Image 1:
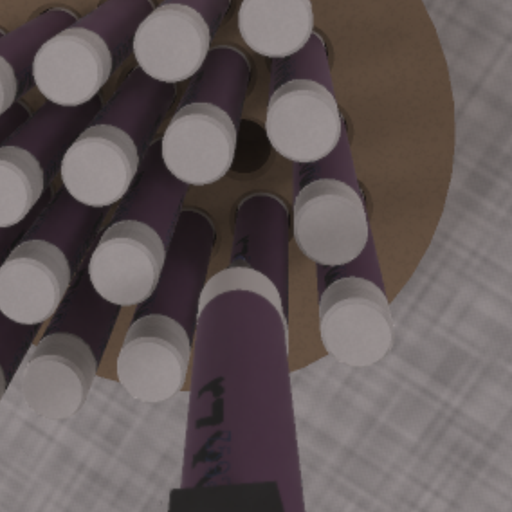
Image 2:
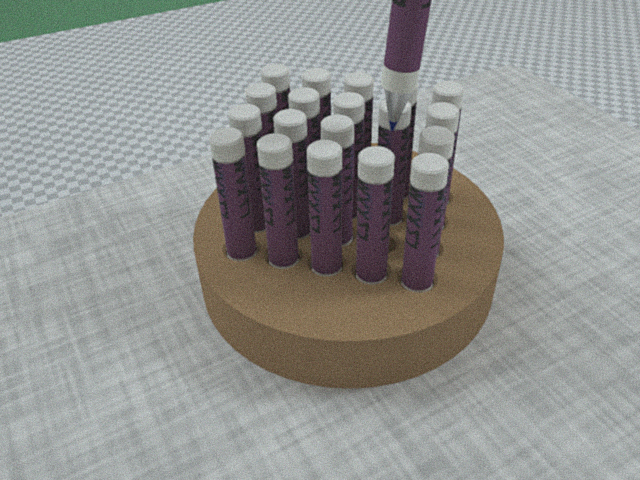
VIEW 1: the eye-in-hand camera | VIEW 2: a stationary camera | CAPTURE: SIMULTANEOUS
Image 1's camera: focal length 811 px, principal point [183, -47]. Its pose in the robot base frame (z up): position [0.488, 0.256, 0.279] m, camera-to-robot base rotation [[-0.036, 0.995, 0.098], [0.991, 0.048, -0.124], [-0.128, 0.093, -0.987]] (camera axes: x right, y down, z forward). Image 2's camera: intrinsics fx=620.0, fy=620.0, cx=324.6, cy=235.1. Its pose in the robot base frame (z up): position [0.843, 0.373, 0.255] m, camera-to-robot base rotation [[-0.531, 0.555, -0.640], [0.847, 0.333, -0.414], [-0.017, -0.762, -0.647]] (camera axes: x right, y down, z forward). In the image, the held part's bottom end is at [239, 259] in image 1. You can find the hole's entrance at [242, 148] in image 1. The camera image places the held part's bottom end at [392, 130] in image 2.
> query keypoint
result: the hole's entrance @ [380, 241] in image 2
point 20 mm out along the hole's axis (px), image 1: [239, 168]
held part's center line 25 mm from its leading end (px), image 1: [240, 306]
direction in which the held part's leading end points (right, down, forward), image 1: [0.07, -0.04, 1.00]
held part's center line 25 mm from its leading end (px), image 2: [398, 86]
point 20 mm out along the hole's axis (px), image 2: [381, 215]
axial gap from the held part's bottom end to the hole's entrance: 80 mm
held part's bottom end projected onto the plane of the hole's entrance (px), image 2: [385, 244]
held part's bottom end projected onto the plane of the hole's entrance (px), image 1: [253, 151]
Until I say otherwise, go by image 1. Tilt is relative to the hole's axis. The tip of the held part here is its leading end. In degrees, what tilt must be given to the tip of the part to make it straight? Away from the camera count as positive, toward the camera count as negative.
-4°
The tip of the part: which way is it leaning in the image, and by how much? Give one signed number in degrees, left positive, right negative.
3°
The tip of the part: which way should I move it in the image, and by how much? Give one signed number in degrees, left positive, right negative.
-3°
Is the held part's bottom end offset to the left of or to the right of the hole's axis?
right
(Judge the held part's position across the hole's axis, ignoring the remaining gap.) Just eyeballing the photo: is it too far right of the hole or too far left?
It's too far right.
